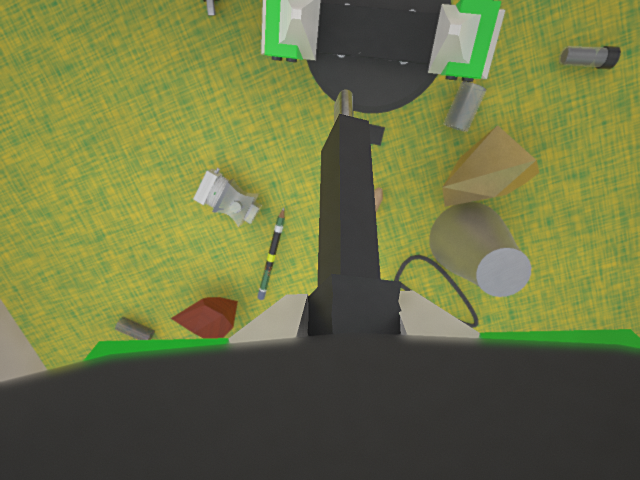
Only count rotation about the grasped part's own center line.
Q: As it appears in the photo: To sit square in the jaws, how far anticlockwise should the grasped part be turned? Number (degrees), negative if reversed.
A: 22
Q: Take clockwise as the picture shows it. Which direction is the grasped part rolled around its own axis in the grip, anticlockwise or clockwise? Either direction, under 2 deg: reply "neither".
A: Clockwise
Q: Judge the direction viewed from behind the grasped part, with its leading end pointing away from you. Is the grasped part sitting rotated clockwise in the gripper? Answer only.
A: Yes
